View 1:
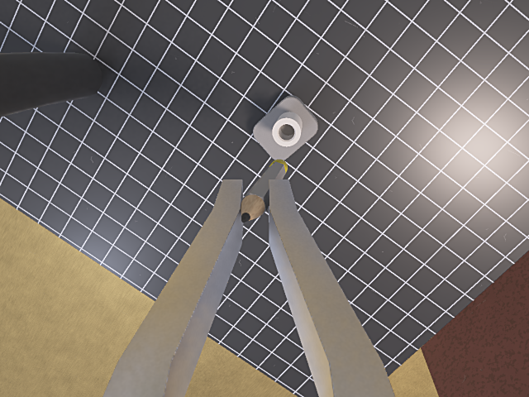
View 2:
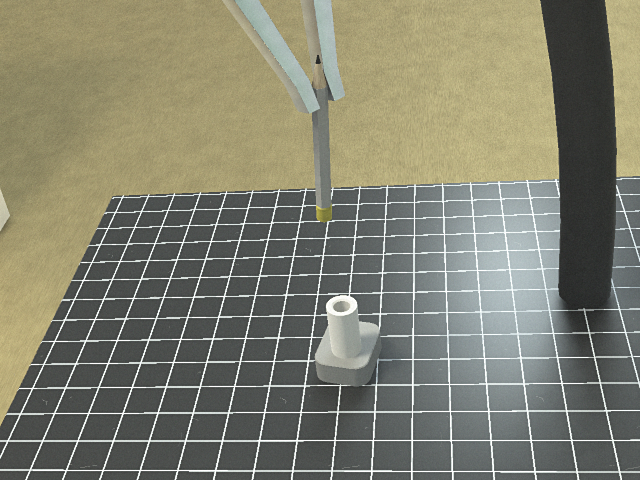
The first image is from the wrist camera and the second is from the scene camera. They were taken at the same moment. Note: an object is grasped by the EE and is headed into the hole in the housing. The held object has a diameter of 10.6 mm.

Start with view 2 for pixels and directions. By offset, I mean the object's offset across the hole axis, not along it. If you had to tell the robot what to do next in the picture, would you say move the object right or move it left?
I'd say move it right.
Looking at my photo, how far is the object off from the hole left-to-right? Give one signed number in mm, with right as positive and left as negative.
-4.8 mm
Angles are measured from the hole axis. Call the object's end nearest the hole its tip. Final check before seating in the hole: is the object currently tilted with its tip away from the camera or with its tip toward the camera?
It is tilted with its tip 5° away from the camera.
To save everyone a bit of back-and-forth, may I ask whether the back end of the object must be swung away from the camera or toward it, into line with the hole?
Away
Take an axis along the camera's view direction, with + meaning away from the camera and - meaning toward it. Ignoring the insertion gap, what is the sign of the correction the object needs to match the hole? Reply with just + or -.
-
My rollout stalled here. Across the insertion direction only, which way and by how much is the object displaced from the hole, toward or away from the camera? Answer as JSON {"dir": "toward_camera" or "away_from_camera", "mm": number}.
{"dir": "away_from_camera", "mm": 9.0}
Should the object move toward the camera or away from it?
toward
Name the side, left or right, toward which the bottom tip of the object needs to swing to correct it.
right
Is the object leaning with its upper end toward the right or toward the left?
Its upper end is leaning toward the right.
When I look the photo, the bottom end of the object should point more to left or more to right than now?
right
